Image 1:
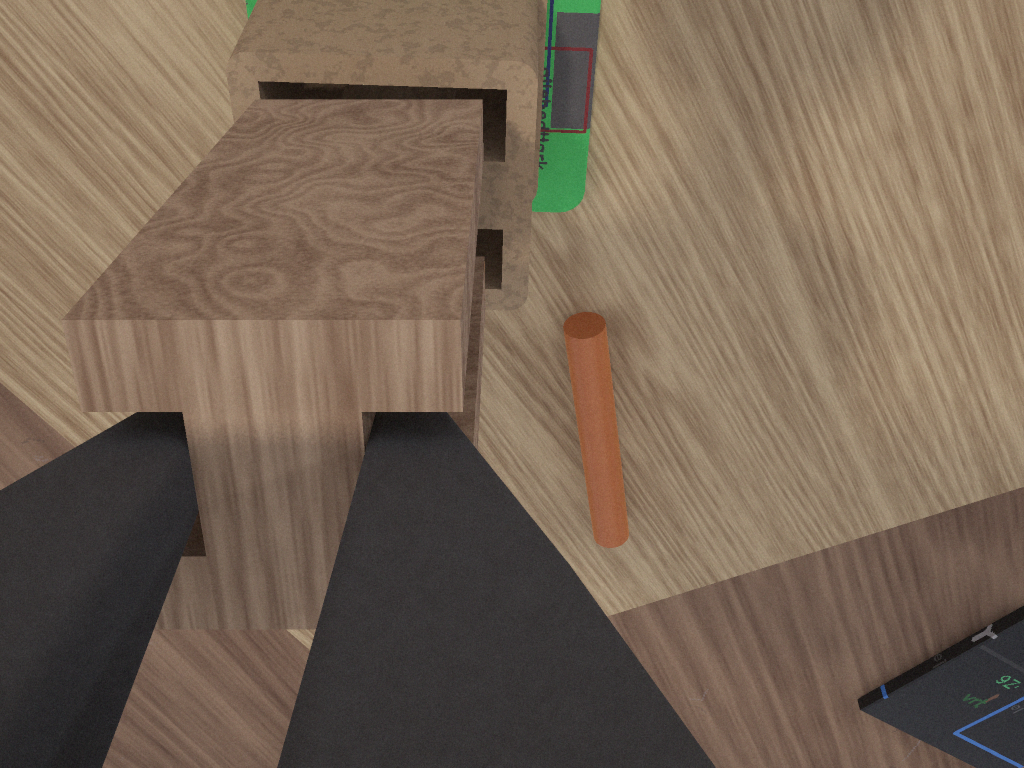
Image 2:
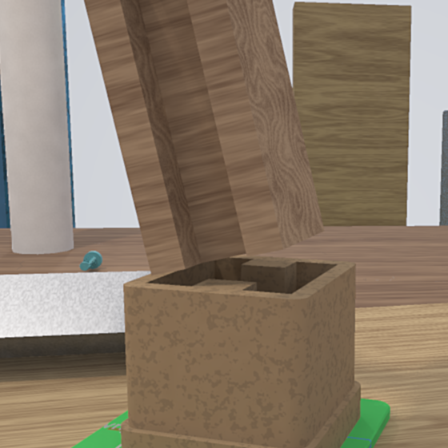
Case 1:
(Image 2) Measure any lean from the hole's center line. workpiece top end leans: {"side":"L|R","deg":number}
{"side":"L","deg":12}
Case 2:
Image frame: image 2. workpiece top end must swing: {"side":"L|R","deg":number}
{"side":"R","deg":12}
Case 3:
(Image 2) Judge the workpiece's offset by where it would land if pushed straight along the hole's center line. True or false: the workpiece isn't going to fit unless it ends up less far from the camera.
False
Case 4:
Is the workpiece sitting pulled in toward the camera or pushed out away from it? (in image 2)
Pulled in toward the camera, 1.1 mm.
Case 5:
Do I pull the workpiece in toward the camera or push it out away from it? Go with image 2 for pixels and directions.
Push it out away from the camera, 1.1 mm.
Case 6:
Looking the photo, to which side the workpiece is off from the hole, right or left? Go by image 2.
Left
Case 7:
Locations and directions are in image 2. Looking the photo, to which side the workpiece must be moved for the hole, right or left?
Right
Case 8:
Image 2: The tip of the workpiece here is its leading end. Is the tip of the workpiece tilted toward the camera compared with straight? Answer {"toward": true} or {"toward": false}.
{"toward": true}
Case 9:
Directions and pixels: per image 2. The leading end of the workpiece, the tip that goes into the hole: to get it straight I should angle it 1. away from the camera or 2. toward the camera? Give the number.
1
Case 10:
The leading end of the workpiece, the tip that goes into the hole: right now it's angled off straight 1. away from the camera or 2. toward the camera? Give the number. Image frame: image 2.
2
